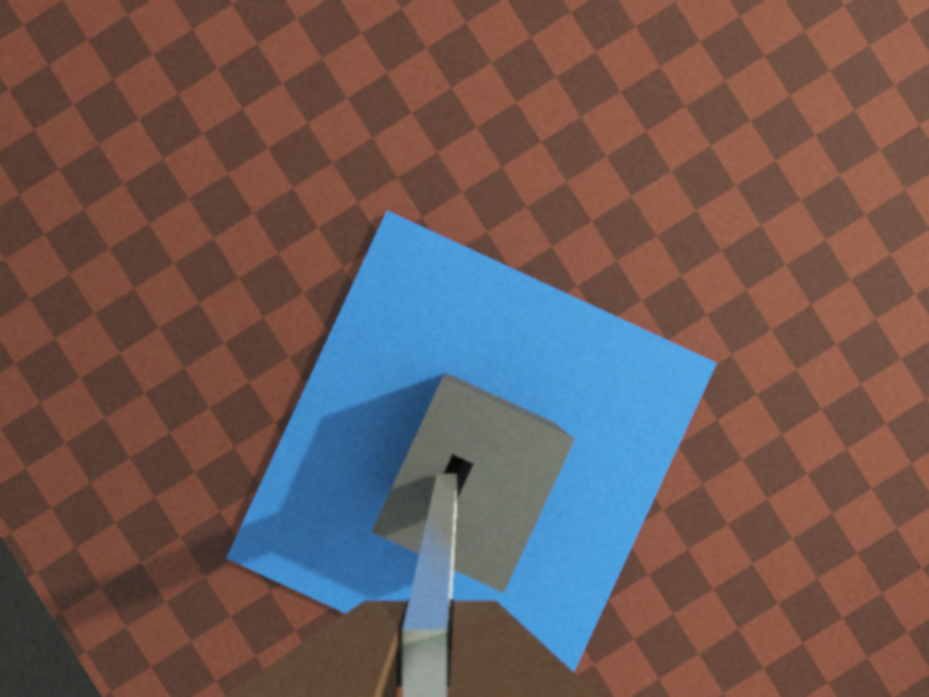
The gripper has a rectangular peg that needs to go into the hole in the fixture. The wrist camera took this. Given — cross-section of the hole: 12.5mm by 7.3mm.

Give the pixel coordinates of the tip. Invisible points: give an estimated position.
[446, 492]

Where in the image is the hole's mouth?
[454, 477]

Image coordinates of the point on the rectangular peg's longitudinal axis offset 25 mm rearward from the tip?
[443, 518]

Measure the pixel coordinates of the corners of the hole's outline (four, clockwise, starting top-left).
[452, 453], [473, 463], [456, 501], [434, 491]

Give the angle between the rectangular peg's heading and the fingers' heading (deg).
0 deg

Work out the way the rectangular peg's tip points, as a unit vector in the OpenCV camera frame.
[0.00, 0.00, 1.00]

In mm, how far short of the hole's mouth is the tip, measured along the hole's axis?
Unclear from nearly end-on: probably 0 to 10 mm. A look from the side would help.

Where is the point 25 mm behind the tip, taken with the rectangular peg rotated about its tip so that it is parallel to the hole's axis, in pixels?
[443, 518]

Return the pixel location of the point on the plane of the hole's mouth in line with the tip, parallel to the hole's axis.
[447, 489]

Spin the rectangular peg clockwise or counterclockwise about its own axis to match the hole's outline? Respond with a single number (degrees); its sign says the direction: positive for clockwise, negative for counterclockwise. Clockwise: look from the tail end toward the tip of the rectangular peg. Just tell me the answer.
+25

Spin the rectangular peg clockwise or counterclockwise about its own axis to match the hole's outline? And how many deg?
Clockwise, 25 deg

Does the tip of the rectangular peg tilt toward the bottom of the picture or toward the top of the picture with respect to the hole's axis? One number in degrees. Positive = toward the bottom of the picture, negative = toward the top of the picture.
0

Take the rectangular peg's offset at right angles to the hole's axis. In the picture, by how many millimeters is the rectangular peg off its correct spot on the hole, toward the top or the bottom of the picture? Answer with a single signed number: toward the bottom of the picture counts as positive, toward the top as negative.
+3.8 mm

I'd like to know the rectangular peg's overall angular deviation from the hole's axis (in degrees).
0 deg
